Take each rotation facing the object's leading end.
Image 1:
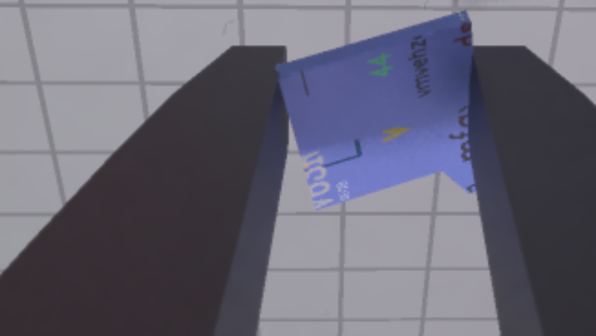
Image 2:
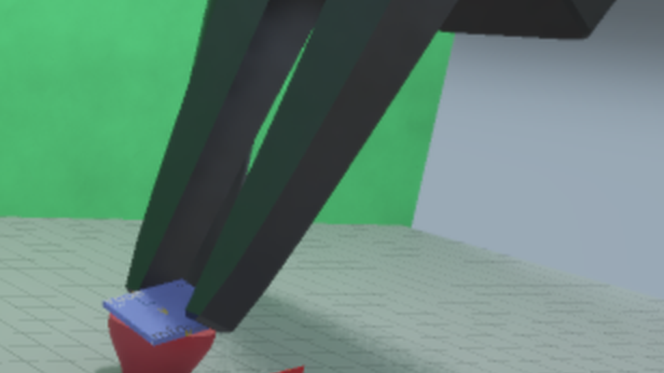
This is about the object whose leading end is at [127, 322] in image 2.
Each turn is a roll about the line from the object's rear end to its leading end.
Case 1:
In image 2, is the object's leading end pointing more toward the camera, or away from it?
Toward
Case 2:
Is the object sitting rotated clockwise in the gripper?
Yes
